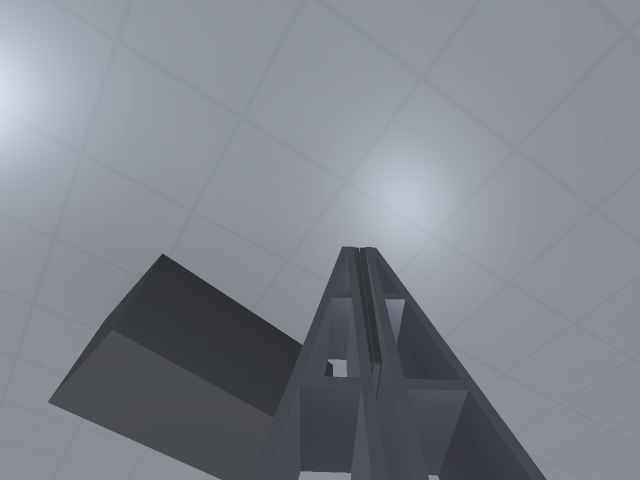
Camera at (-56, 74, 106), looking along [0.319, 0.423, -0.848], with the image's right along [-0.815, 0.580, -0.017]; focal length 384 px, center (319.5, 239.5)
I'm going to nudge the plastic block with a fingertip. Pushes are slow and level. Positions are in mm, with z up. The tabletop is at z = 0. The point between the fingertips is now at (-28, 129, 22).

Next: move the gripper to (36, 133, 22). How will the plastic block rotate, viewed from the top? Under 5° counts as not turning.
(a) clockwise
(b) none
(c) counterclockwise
c

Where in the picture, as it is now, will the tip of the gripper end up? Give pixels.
(199, 365)

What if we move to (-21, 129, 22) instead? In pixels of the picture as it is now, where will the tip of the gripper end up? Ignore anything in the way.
(337, 278)
